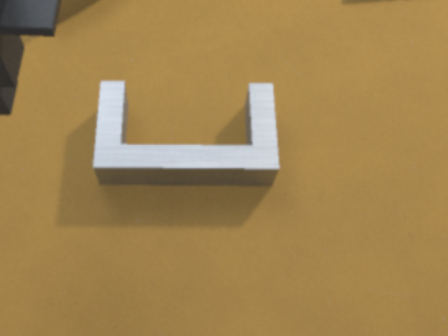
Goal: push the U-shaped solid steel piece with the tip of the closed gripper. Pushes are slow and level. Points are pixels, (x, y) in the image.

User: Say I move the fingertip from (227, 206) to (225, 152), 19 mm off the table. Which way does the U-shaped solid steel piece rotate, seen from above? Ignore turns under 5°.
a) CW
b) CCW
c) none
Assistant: b
